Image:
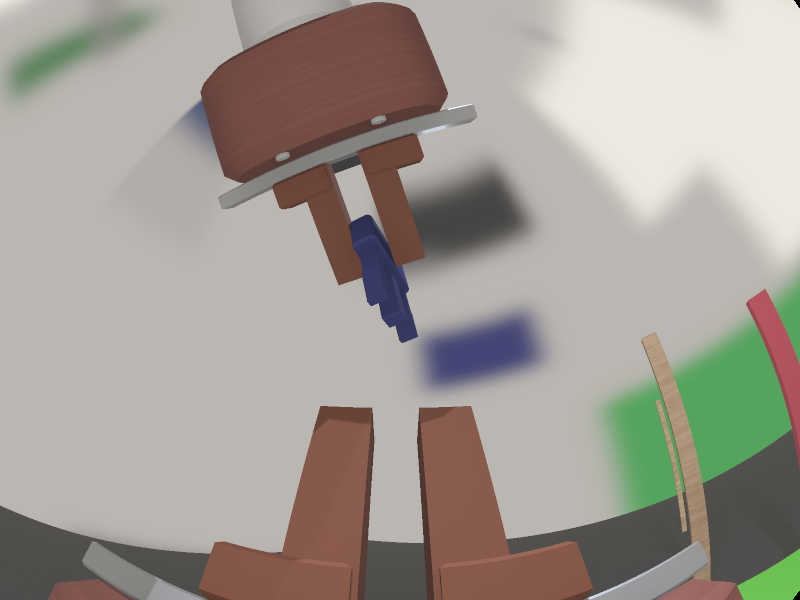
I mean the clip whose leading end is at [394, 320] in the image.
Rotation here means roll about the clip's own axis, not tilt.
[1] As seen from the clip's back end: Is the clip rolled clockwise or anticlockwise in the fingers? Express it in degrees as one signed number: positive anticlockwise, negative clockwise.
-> -8
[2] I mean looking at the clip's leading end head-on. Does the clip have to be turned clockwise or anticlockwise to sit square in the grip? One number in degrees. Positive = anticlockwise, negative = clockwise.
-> -8
